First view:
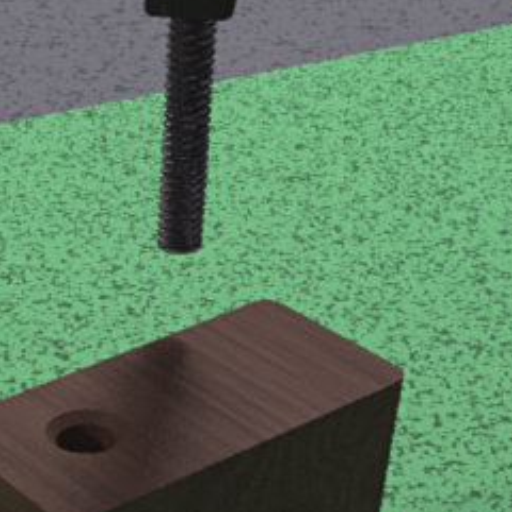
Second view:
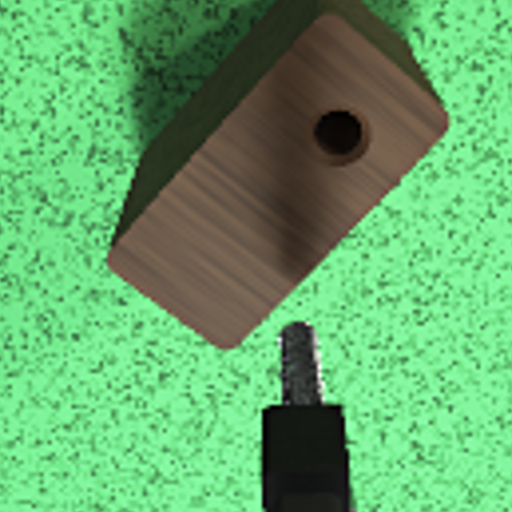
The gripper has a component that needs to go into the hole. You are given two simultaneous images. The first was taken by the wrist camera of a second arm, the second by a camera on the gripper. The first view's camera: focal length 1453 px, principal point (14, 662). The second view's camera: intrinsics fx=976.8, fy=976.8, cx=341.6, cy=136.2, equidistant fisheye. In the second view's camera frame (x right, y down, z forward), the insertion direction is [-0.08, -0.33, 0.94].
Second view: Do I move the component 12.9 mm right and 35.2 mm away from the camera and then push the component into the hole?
Not yet. That move goes the wrong way. Tilt the component's back end 6° toward the camera, pivoting on its tip. Shift the component 12.9 mm right and 35.2 mm toward the camera. Then push it straight in.
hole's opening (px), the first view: (86, 431)
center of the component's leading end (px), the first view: (179, 247)
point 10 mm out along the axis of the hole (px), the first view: (86, 375)
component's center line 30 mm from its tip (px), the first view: (190, 58)
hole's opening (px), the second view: (338, 135)
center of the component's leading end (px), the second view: (298, 335)
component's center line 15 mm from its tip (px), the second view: (302, 384)
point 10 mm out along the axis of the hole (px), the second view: (342, 153)
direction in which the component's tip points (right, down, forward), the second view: [-0.08, -0.43, 0.90]
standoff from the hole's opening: 14.4 mm
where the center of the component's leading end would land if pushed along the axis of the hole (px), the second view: (295, 300)
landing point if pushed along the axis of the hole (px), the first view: (175, 324)

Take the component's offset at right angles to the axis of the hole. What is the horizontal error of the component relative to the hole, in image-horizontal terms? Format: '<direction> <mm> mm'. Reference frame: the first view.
right 14.1 mm

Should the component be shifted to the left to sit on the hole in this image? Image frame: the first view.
Yes
